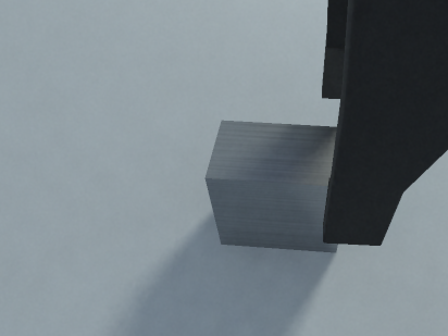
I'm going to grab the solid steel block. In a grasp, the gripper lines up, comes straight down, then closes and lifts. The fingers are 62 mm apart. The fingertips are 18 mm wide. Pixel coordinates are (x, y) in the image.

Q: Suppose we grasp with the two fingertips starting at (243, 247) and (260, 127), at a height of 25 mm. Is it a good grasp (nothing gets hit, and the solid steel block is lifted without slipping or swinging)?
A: Yes
